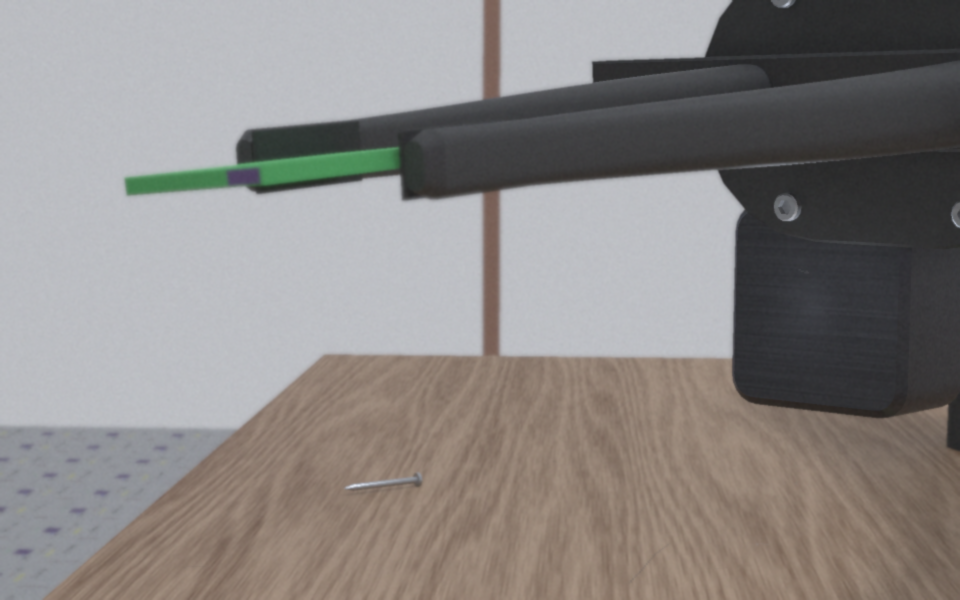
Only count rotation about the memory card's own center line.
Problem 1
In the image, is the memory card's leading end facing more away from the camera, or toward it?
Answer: toward
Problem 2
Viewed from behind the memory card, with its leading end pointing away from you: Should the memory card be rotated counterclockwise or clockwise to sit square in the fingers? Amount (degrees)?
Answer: 4° counterclockwise
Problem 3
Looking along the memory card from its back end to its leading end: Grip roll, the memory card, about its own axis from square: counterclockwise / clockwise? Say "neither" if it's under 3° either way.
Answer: clockwise
